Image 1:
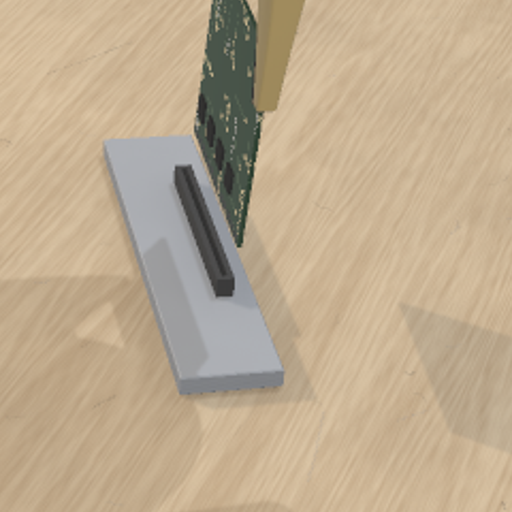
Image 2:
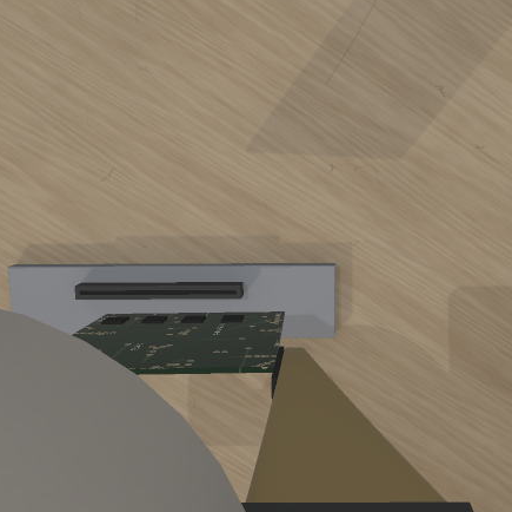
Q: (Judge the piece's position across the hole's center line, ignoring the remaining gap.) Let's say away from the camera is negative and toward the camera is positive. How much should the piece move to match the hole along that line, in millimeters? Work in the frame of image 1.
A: -23.0 mm
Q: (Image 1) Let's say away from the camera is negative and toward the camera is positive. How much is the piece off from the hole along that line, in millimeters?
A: +23.0 mm
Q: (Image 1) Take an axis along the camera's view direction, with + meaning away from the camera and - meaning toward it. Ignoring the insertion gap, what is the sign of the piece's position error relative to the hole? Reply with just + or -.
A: -
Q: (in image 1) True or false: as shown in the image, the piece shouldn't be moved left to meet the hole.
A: False
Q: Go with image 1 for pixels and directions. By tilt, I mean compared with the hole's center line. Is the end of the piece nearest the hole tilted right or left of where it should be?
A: left
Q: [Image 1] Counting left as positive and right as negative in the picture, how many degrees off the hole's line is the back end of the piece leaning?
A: -4°
